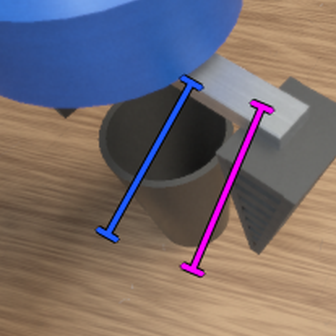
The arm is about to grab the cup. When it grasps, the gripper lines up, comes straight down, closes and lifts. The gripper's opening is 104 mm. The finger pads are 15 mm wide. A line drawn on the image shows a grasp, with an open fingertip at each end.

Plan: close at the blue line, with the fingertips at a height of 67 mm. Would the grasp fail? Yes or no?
No
